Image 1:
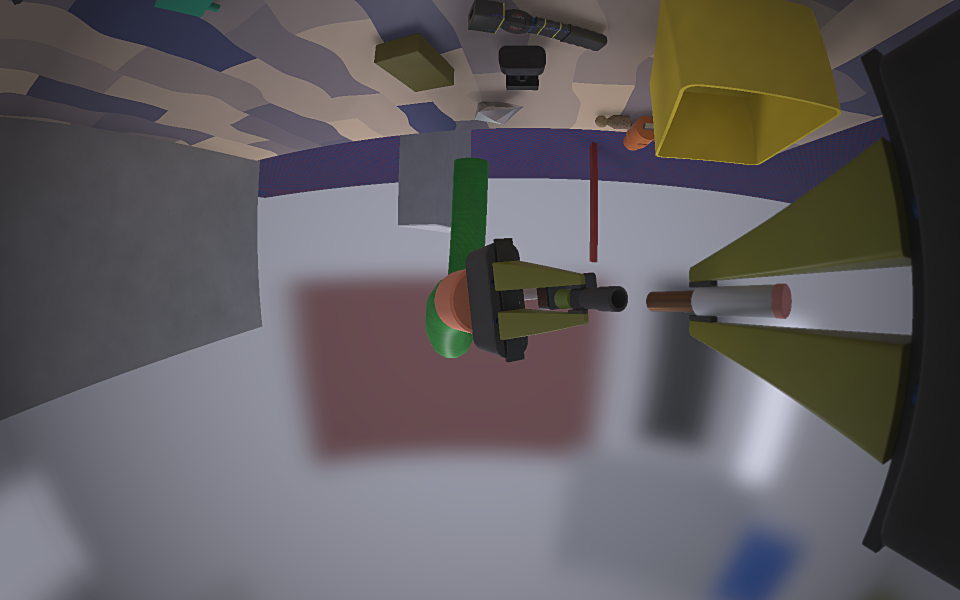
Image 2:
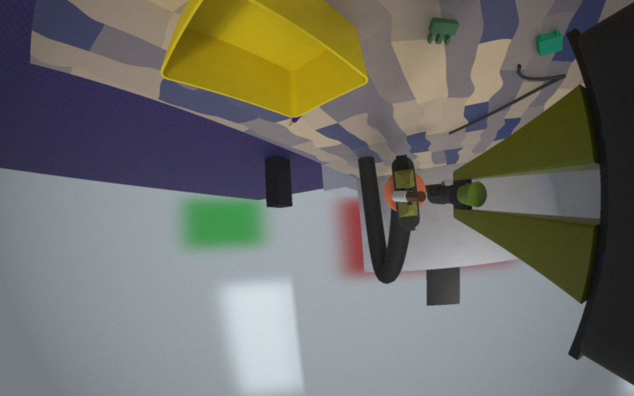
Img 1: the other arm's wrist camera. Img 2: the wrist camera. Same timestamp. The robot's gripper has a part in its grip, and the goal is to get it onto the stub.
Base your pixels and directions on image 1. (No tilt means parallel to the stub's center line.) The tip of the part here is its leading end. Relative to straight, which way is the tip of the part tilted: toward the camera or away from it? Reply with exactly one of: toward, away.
toward
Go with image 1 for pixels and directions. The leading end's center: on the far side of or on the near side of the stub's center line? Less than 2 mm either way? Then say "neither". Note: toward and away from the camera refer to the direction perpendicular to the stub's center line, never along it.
neither
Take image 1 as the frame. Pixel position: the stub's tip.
(652, 301)
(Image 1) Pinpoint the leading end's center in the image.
(618, 298)
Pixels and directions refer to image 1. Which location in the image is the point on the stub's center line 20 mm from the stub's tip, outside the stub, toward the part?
(624, 301)
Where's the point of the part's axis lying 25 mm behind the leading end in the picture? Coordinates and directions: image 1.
(592, 298)
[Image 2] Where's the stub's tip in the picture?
(421, 196)
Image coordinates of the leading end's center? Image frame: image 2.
(434, 194)
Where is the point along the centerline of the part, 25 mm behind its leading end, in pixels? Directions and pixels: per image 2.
(449, 194)
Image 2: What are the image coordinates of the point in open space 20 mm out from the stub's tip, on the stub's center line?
(432, 196)
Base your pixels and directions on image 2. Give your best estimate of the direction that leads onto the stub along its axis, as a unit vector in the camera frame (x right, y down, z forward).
[-0.01, -0.01, 1.00]
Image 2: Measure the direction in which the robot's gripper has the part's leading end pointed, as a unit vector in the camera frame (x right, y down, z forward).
[0.06, -0.01, 1.00]
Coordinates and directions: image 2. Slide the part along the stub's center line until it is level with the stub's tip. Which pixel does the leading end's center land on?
(421, 194)
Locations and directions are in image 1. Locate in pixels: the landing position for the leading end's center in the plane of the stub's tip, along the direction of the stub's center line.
(652, 298)
